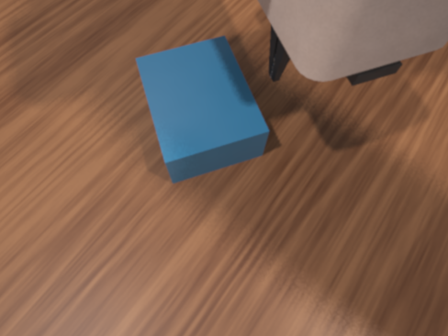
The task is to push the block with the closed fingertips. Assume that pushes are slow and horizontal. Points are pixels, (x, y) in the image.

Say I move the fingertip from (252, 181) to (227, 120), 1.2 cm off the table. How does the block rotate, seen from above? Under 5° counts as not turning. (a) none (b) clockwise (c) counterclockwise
c
